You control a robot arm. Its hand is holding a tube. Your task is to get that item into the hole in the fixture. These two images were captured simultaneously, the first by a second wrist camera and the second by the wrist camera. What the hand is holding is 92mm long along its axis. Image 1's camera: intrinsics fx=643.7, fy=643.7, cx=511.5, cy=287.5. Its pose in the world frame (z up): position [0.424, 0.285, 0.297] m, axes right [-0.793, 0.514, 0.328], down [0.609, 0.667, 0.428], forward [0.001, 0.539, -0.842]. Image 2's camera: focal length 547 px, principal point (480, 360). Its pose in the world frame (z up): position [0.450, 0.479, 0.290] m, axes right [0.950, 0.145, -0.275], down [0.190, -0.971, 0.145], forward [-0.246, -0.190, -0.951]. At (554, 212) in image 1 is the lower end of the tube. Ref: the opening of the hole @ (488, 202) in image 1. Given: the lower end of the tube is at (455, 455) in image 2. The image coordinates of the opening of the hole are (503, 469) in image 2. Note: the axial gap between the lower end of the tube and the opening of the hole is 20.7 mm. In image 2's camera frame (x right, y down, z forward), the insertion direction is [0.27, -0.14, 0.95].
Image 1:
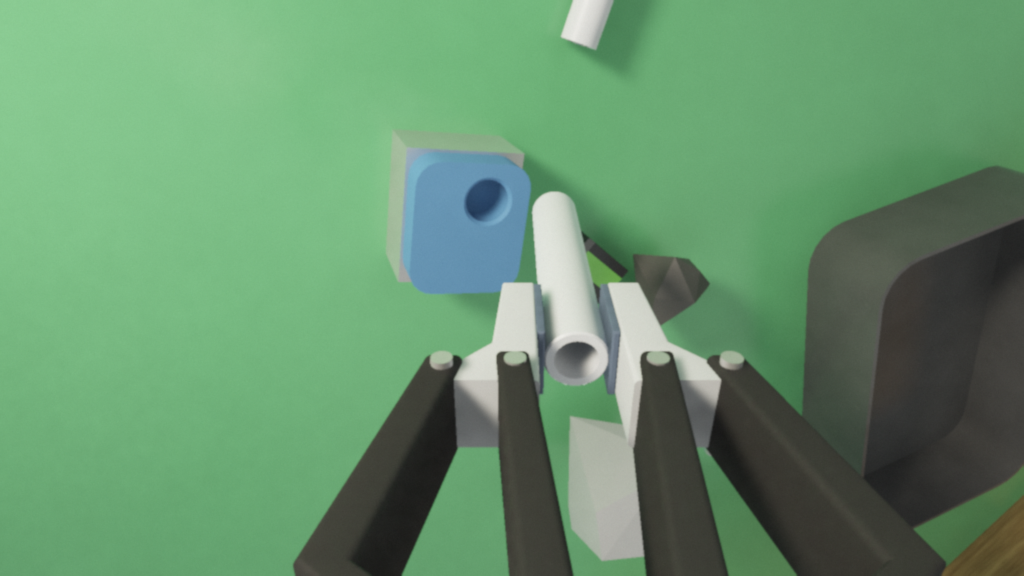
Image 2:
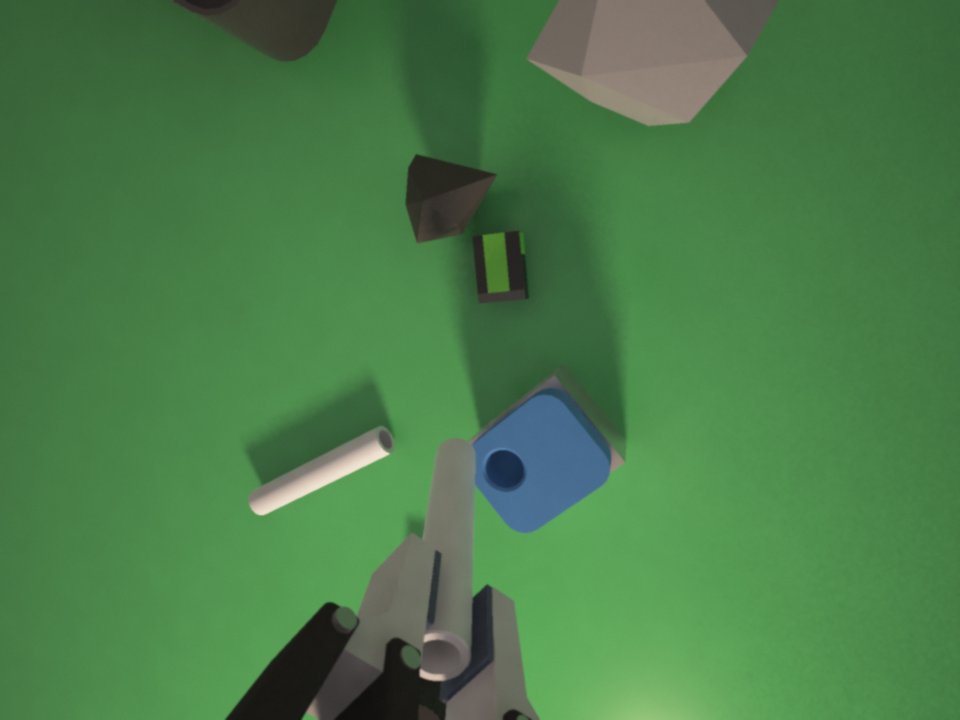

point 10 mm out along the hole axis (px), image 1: (496, 210)
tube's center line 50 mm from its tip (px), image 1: (563, 276)
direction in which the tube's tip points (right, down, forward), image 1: [0.00, -0.48, 0.88]
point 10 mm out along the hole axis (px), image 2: (498, 478)
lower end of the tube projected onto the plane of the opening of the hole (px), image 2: (471, 440)
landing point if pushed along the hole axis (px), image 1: (533, 194)
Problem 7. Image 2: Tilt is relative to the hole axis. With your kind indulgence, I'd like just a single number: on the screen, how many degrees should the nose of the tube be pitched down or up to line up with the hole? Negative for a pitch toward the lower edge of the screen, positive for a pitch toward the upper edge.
-11.2°
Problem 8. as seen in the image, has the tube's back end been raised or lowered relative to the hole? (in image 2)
it's been lowered.
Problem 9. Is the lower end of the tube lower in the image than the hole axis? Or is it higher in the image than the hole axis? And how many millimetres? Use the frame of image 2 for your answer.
higher, 11.6 mm
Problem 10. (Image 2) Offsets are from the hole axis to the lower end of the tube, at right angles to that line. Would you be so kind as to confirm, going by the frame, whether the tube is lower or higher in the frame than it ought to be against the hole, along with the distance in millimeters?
Higher, 11.6 mm
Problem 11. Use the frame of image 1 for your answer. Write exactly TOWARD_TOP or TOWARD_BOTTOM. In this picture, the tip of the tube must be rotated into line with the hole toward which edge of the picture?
TOWARD_BOTTOM
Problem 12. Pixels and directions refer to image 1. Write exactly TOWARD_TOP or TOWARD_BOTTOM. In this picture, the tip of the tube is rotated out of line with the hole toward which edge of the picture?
TOWARD_TOP
